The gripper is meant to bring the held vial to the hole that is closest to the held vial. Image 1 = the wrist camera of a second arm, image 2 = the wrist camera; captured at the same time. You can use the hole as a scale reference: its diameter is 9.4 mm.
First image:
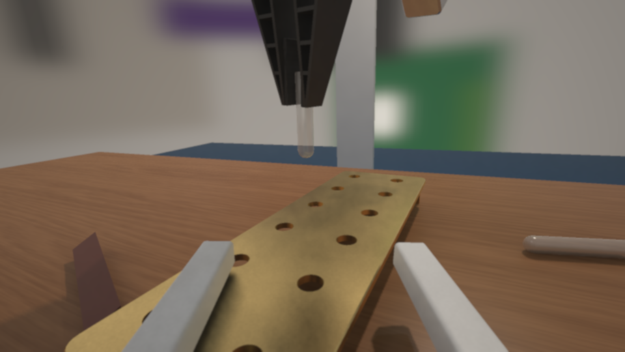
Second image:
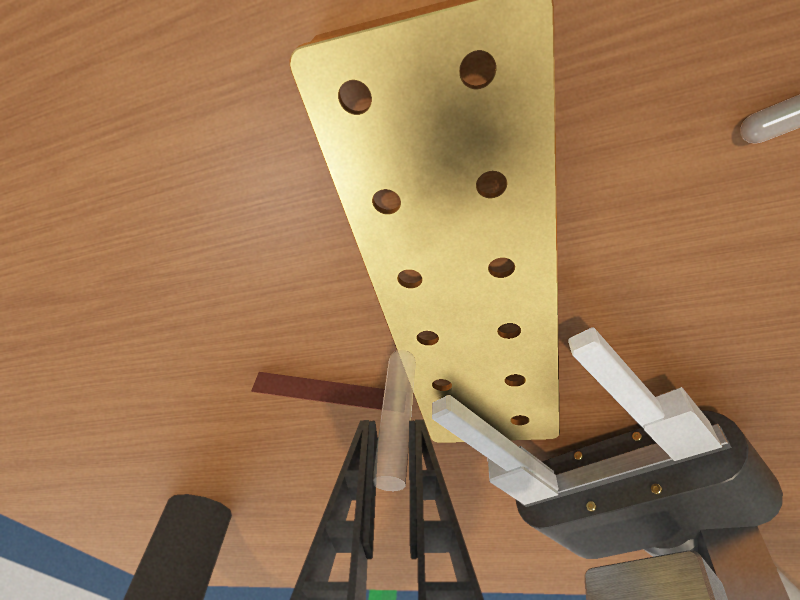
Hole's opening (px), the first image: [315, 204]
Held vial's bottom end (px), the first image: [306, 157]
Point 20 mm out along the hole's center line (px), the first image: [314, 171]
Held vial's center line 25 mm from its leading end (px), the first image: [304, 111]
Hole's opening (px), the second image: [409, 279]
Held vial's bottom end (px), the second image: [403, 352]
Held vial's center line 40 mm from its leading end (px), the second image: [390, 467]
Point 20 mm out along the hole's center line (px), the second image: [404, 318]
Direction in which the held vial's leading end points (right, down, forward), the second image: [0.09, -0.68, 0.72]
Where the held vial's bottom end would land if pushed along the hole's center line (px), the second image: [410, 291]
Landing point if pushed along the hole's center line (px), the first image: [308, 207]

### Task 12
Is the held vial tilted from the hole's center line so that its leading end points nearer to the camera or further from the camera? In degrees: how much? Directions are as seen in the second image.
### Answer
Further, 0.8 degrees

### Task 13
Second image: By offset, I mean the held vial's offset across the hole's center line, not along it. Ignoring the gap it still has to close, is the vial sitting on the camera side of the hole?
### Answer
No

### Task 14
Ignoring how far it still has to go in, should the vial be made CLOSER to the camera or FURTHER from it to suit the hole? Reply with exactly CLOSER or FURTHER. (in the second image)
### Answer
CLOSER

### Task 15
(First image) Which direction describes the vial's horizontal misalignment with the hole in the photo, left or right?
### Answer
Left

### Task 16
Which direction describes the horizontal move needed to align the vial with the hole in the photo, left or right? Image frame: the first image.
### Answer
Right

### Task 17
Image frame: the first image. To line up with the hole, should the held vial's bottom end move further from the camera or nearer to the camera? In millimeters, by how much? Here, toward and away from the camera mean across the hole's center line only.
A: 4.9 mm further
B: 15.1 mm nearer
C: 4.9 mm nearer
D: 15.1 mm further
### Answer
A

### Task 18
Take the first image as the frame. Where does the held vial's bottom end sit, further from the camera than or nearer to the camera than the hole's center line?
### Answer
Nearer
